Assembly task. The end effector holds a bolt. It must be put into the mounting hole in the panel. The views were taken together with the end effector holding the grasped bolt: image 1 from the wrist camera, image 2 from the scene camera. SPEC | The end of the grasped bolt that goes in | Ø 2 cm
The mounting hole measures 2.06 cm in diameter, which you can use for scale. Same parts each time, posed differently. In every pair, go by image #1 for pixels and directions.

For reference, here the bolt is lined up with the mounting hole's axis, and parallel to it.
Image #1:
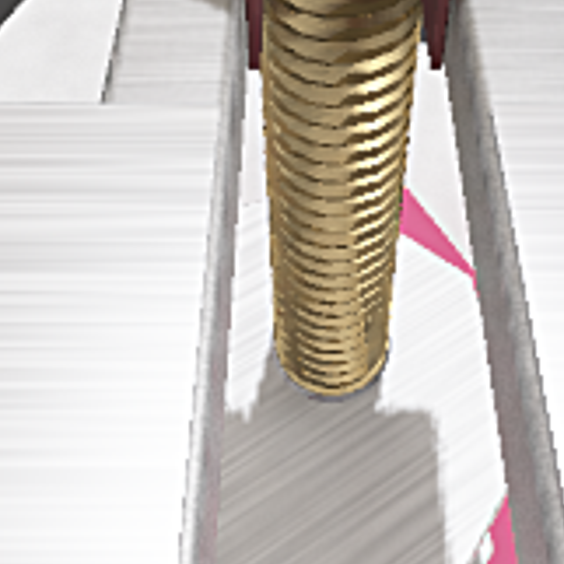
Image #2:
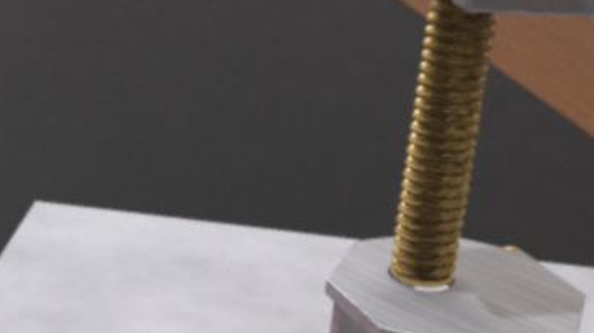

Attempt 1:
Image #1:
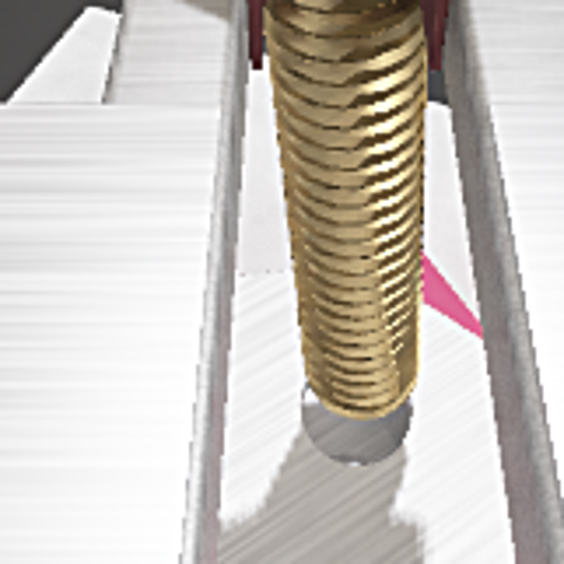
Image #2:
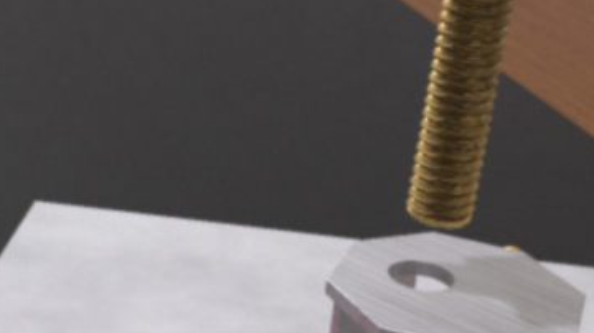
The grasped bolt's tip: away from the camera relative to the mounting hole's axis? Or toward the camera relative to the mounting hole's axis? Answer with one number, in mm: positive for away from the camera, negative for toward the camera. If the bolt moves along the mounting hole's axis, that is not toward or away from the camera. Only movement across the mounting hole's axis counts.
-2.6

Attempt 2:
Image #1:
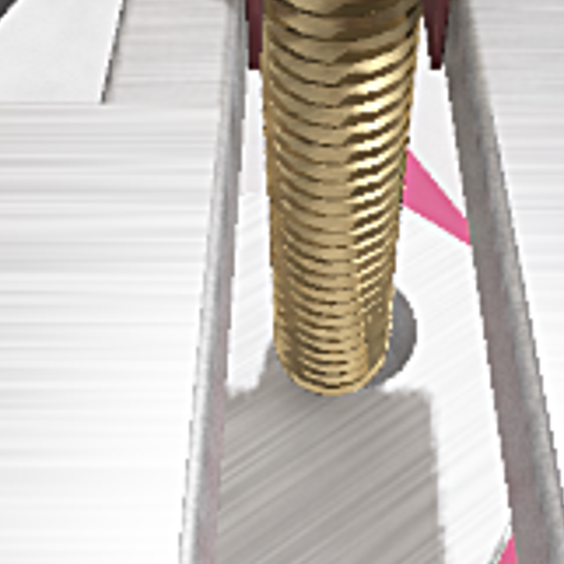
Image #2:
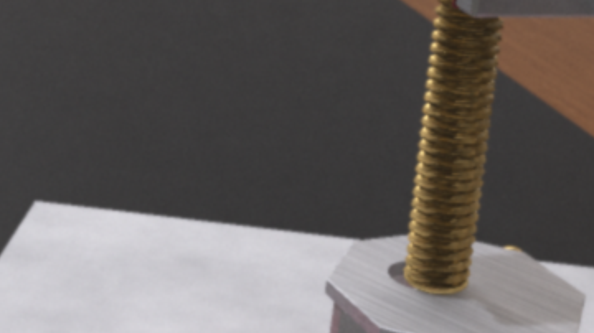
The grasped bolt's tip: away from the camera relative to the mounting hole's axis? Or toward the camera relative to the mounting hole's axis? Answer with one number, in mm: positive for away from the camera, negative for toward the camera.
-2.9

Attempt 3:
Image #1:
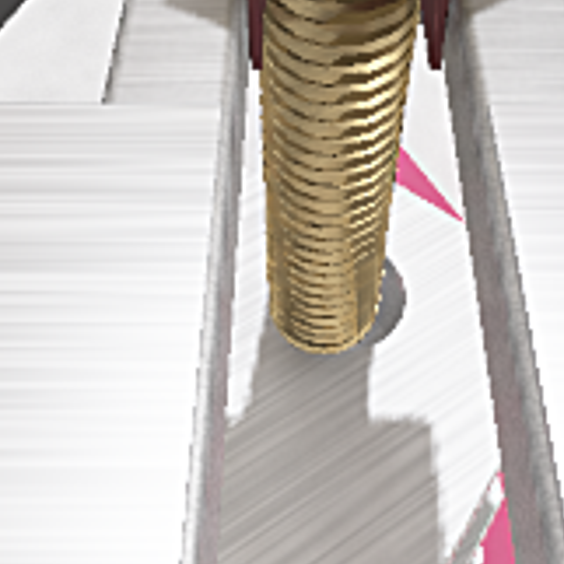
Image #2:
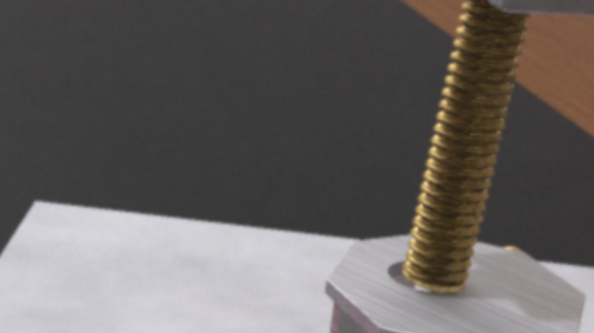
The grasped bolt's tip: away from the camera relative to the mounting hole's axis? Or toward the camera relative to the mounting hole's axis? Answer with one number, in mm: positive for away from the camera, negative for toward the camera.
-2.0

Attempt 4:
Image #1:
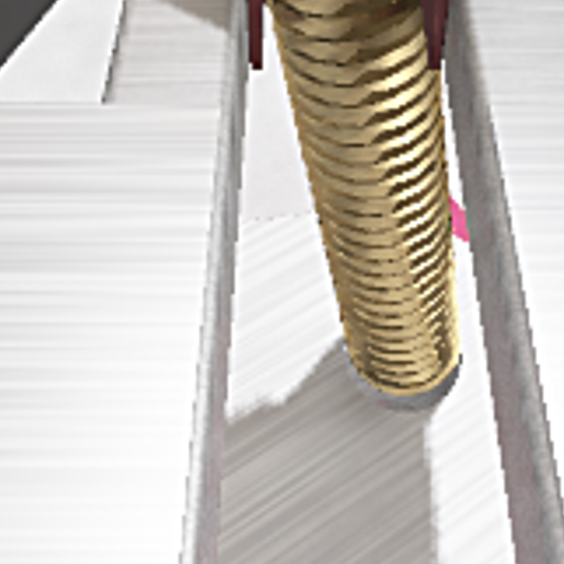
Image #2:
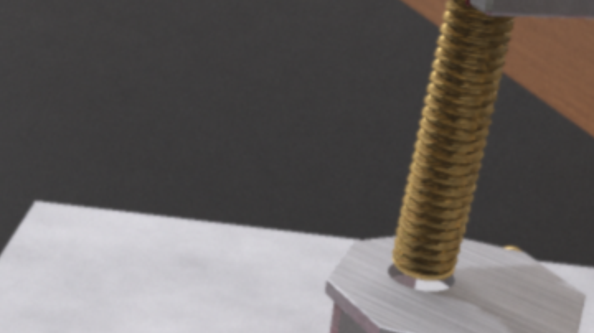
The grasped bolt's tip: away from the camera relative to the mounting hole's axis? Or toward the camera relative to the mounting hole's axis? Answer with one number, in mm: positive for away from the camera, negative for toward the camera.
0.0

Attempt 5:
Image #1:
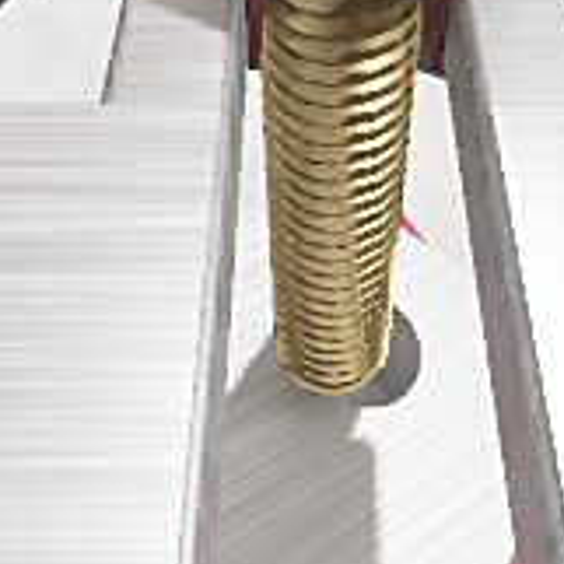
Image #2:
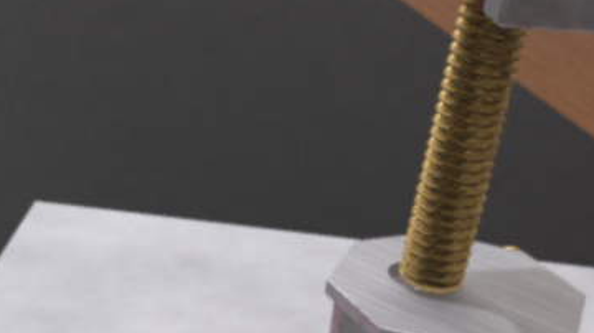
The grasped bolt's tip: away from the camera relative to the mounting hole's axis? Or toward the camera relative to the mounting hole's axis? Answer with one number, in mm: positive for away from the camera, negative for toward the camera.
-1.5
